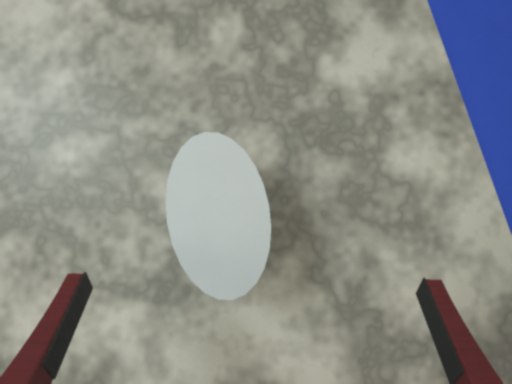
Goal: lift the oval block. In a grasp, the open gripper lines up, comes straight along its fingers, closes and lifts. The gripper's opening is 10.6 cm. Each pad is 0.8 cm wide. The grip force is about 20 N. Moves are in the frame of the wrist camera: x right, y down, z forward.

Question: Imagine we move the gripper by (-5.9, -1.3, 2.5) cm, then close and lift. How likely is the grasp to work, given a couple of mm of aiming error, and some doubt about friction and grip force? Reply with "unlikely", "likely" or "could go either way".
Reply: unlikely

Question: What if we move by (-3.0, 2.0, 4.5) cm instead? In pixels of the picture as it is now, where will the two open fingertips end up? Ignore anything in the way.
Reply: (68, 301) and (307, 305)

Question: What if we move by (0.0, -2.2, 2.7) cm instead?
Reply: (120, 207) and (389, 212)

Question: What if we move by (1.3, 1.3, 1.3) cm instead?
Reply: (142, 307) and (439, 312)

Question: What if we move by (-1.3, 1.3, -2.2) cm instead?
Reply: (4, 349) and (405, 356)

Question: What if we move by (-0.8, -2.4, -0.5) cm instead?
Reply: (57, 205) and (400, 210)

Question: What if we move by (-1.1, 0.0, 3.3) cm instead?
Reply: (99, 261) and (357, 265)

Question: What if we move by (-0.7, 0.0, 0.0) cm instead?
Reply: (67, 279) and (396, 285)
